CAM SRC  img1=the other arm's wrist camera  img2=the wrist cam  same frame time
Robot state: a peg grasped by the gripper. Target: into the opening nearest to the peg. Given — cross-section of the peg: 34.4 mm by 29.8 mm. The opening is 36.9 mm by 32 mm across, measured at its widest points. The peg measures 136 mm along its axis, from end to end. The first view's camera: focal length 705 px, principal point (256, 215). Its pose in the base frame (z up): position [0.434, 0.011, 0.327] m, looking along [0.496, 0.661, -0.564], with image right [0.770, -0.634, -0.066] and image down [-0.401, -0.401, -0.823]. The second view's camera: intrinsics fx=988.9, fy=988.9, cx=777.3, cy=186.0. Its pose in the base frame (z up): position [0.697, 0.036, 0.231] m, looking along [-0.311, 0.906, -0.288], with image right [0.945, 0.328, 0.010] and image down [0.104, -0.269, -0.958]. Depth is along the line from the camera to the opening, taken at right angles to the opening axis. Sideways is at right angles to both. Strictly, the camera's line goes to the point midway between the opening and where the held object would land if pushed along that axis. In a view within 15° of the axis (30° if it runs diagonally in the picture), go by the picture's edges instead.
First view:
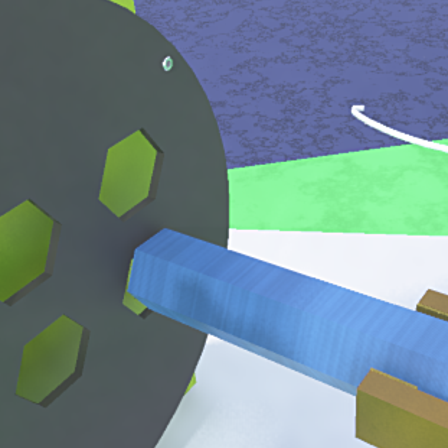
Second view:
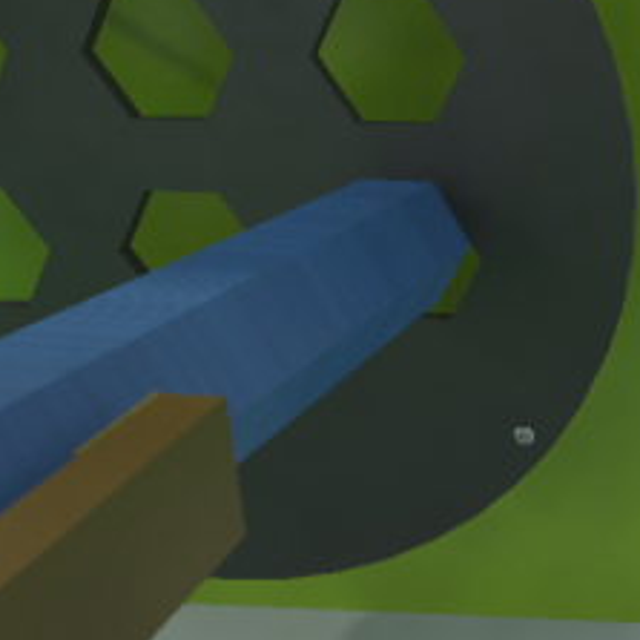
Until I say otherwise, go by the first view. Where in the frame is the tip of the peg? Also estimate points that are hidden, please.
(157, 268)
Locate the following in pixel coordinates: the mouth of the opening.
(152, 277)
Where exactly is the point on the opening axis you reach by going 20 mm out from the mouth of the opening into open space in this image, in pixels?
(190, 293)
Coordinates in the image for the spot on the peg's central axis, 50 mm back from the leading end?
(254, 305)
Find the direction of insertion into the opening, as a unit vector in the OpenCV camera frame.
[-0.83, -0.27, 0.49]
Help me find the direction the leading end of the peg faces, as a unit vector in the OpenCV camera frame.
[-0.80, -0.23, 0.55]
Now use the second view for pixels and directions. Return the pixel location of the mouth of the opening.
(407, 259)
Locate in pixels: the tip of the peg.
(401, 240)
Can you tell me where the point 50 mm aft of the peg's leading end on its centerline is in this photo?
(284, 312)
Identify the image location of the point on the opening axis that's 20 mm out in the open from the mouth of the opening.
(372, 290)
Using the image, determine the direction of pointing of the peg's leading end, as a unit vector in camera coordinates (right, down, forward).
[0.08, -0.22, 0.97]
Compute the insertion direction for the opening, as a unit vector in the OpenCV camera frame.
[0.05, -0.29, 0.96]
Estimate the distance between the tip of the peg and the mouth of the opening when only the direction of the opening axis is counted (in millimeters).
3.2 mm
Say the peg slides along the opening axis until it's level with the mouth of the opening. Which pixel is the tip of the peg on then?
(406, 236)
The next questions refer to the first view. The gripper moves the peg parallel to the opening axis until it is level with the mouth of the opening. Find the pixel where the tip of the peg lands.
(151, 266)
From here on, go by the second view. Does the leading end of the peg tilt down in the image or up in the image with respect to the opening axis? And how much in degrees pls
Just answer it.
Down, 4°
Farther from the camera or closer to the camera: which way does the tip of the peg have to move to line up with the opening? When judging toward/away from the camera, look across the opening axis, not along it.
Farther
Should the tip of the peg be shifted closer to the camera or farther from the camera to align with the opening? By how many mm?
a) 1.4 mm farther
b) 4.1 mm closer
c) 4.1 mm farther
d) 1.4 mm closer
c
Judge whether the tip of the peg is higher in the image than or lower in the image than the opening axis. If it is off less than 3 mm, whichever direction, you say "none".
Higher
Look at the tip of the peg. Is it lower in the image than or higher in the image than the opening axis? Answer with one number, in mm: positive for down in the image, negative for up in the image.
-4.4
